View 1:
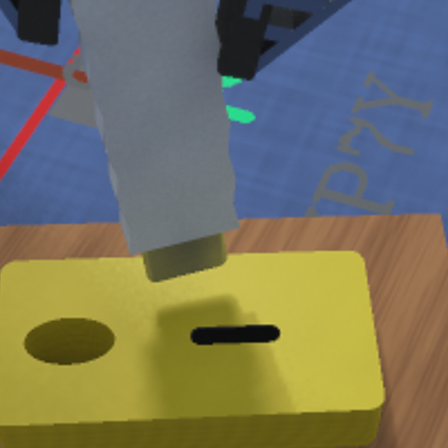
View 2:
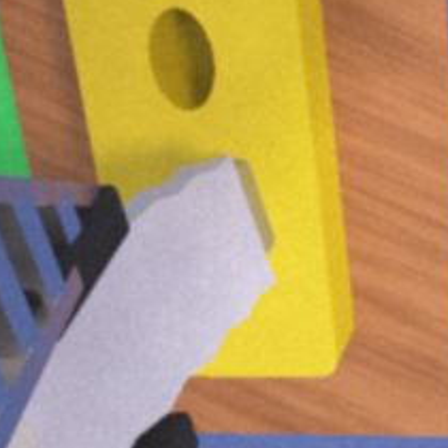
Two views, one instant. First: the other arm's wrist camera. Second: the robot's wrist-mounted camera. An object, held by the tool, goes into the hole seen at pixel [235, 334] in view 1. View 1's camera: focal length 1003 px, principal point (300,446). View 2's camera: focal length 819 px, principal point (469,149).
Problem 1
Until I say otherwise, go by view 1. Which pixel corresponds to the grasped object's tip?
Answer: (187,269)

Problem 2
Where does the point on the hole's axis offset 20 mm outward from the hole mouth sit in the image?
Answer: (234,279)

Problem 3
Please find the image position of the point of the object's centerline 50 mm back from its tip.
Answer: (158,96)

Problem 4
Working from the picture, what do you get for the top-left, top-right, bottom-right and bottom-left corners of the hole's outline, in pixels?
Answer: (191,328), (277,325), (279,340), (192,344)

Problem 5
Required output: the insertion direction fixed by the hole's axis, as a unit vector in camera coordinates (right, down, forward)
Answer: [-0.05, 0.51, 0.86]

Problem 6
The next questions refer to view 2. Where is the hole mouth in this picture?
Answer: (209,238)

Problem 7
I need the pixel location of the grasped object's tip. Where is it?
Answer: (255,203)

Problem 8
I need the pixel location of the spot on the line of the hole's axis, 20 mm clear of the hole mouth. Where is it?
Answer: (167,279)

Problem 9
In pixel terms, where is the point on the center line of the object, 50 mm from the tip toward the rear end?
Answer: (133,305)

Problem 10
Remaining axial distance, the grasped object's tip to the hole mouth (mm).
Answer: 7 mm

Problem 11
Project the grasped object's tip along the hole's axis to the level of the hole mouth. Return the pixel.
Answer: (267,191)

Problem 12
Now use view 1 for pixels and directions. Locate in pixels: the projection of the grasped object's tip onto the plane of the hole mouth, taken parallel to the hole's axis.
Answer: (188,289)

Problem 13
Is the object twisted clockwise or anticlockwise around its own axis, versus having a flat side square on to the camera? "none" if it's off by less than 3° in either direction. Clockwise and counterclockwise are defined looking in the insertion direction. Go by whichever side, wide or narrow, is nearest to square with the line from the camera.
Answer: Anticlockwise

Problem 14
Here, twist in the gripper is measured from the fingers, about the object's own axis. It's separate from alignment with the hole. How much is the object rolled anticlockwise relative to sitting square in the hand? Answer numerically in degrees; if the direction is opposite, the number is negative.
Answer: 13

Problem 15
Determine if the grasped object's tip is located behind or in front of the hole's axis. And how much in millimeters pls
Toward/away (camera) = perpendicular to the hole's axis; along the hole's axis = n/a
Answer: Behind, 14 mm

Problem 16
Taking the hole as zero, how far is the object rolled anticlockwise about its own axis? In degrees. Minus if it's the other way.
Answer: 13

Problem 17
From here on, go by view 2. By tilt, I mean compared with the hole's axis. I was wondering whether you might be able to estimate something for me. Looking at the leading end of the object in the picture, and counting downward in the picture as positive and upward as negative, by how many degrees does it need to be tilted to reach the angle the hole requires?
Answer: -4°

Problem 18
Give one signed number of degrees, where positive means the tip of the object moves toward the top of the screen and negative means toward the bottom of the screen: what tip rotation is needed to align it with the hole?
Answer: 4
